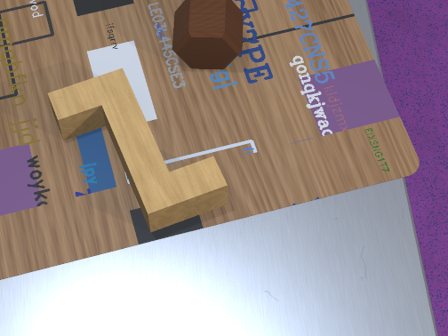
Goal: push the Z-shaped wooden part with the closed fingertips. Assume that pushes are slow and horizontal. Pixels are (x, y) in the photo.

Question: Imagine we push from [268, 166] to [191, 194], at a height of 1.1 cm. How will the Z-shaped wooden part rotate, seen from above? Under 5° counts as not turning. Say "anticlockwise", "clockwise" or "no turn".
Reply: clockwise
